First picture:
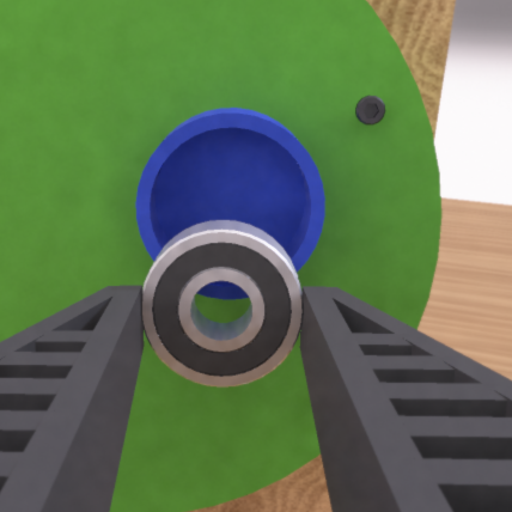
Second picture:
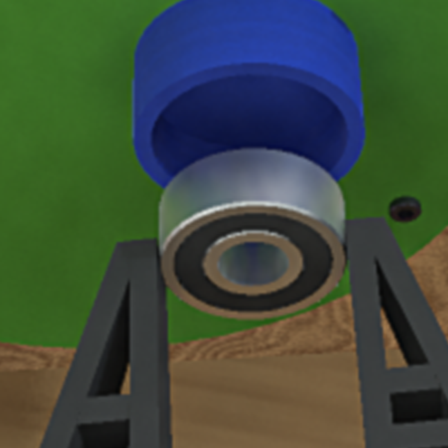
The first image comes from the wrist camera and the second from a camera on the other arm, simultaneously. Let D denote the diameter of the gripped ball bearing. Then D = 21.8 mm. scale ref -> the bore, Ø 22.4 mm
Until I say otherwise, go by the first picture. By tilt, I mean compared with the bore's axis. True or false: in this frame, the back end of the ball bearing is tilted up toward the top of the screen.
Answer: True
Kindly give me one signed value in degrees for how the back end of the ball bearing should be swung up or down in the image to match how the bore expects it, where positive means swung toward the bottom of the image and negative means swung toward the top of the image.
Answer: +3°
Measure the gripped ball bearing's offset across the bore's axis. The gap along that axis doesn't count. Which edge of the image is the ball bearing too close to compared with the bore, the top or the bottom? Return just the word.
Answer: bottom
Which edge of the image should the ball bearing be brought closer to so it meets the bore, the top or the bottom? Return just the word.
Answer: top
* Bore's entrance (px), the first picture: (229, 209)
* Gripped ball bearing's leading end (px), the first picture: (222, 295)
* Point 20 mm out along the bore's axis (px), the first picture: (229, 242)
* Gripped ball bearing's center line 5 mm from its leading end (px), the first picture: (222, 304)
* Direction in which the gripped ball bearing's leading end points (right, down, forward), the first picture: [0.06, -0.24, 0.97]
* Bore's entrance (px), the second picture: (250, 139)
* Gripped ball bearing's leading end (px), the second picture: (252, 210)
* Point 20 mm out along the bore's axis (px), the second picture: (256, 282)
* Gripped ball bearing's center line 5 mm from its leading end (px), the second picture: (252, 242)
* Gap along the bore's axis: 1 mm
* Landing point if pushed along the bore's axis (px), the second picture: (251, 205)
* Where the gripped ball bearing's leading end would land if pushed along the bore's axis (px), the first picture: (222, 293)
